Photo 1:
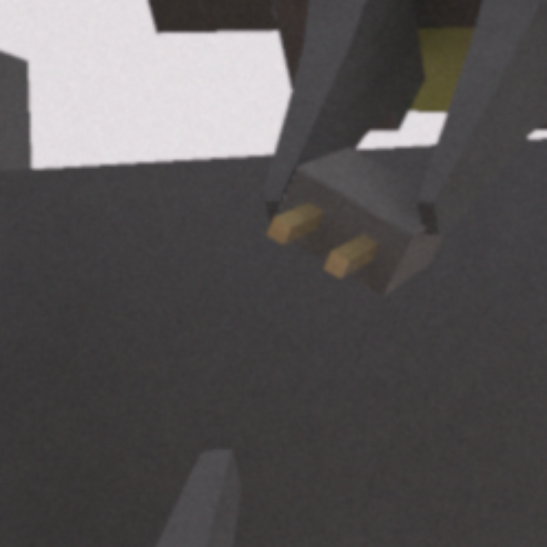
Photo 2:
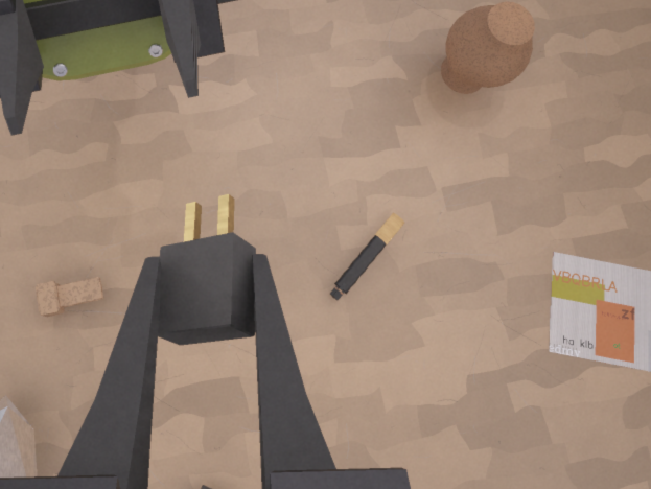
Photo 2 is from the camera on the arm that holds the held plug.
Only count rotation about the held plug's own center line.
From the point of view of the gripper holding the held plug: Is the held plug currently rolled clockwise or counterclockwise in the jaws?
counterclockwise
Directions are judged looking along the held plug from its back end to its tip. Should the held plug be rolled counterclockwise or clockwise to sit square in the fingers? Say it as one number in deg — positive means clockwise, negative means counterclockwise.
+29
